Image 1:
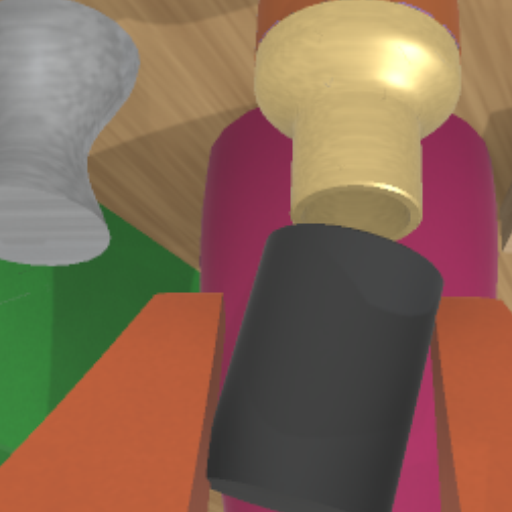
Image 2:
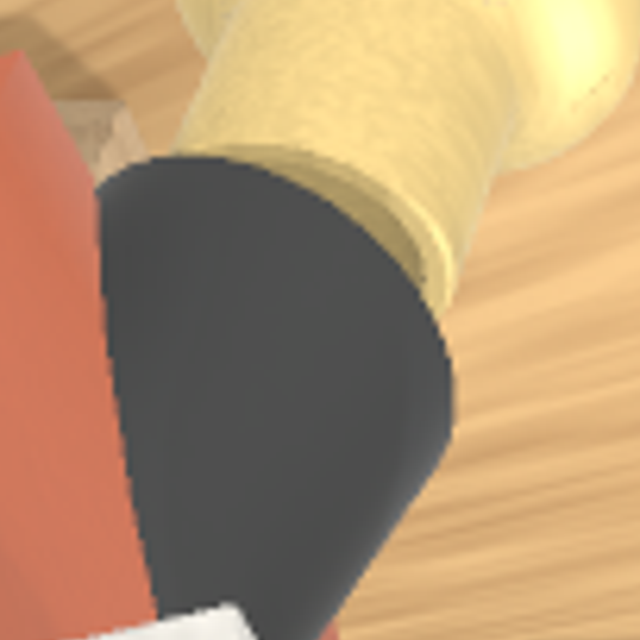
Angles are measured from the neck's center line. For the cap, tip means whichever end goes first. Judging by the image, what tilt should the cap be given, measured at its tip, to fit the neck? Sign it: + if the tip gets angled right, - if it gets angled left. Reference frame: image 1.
-13°
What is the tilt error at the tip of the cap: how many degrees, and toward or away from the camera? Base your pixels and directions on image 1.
6° toward the camera
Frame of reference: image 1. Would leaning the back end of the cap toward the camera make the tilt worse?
No
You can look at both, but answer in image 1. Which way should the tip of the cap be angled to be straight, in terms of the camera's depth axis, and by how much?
Away from the camera, 6°
